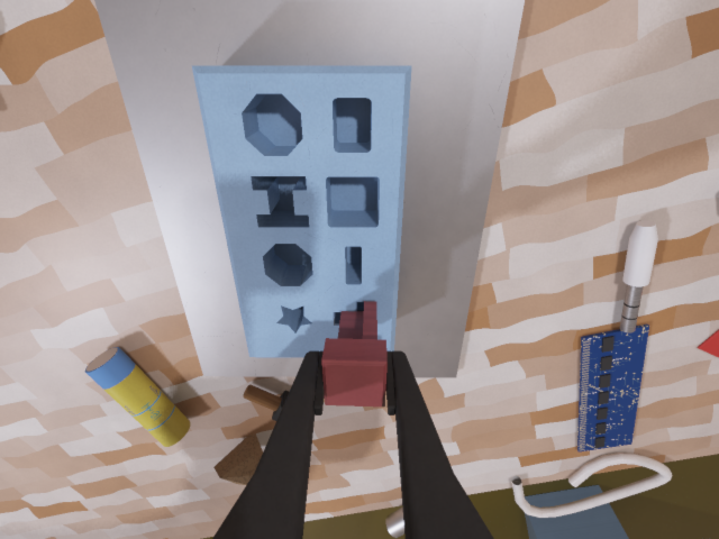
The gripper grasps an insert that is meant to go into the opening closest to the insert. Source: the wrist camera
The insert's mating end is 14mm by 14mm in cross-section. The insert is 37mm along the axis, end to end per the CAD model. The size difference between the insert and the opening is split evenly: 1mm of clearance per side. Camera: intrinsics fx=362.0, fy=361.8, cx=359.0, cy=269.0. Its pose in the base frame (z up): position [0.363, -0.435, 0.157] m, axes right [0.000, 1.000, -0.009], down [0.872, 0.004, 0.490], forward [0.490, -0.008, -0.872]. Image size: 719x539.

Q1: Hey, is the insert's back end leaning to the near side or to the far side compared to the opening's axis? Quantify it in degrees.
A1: 0°
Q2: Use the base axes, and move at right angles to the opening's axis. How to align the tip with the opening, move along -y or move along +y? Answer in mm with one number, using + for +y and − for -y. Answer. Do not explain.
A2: -2.0
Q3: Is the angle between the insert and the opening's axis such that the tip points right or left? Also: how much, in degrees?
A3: 2° right
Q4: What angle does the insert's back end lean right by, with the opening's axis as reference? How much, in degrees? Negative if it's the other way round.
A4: -2
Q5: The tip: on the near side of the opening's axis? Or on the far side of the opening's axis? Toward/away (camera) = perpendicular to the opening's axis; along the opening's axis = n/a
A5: Near side
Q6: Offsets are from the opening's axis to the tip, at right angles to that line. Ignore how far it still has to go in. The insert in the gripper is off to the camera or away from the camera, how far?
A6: To the camera, 3.1 mm.
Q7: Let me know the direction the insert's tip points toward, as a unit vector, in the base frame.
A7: [0.00, 0.03, -1.00]
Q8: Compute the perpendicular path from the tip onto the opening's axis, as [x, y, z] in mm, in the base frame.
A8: [3.1, -2.0, 0.0]
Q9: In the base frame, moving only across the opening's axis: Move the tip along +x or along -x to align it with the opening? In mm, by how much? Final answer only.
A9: 3.1 mm +x
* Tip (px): (359, 314)
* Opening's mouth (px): (354, 318)
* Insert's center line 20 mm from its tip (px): (356, 348)
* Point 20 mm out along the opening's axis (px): (352, 352)
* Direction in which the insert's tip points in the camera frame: [0.04, -0.49, 0.87]
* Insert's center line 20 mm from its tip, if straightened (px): (358, 348)
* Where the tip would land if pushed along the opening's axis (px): (359, 312)
